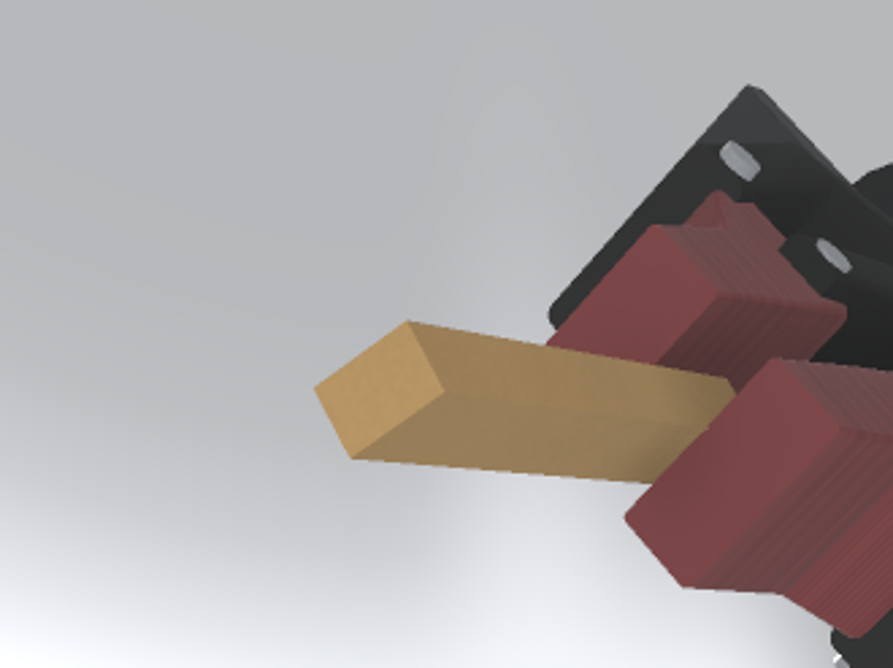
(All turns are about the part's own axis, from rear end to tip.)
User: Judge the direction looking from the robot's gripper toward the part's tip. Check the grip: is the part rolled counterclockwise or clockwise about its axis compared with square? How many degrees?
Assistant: 12 deg counterclockwise

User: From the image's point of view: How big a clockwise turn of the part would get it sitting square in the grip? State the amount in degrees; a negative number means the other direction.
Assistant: -12

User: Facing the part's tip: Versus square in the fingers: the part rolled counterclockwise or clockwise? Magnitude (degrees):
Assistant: 12 deg clockwise
